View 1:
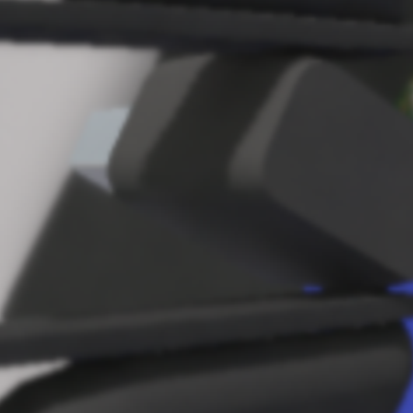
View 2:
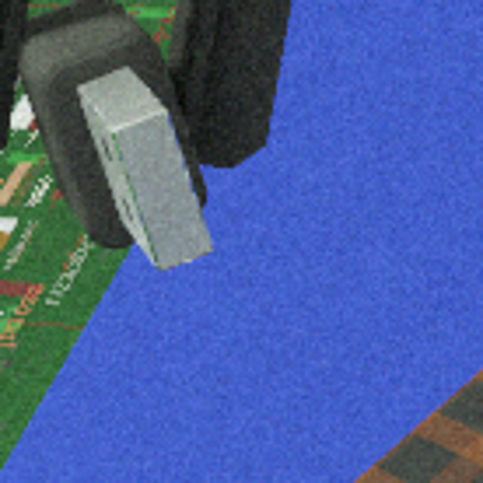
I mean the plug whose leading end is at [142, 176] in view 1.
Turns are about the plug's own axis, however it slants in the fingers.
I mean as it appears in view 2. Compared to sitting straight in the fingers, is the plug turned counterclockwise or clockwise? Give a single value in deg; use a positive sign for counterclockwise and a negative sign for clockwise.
28

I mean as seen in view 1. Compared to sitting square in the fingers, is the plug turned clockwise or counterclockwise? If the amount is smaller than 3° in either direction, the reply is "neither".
clockwise

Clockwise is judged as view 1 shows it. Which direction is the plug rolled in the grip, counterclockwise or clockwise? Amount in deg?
28° clockwise

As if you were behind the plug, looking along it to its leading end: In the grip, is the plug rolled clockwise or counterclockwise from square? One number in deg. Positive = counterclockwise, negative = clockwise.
-28
